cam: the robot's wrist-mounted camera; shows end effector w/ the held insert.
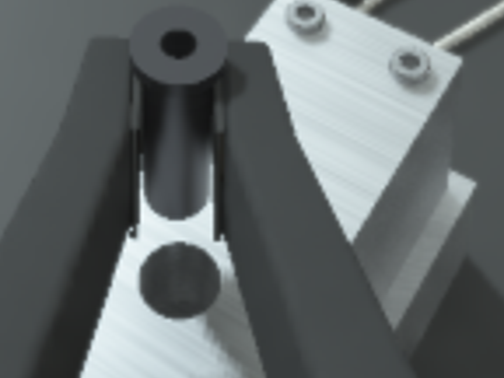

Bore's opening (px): (179, 280)
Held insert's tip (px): (176, 190)
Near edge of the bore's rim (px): (182, 319)
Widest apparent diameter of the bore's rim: 84 px
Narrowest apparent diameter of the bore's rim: 78 px
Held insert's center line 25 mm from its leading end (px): (178, 58)
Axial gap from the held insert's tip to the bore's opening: 8.5 mm
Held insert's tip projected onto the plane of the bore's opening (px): (179, 230)

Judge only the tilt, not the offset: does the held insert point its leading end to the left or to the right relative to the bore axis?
Left

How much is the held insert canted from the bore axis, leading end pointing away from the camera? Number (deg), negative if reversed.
0

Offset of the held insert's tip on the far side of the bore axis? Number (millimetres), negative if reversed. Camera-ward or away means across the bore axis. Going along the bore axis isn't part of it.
6.6

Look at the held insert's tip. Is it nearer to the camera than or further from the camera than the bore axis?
Further
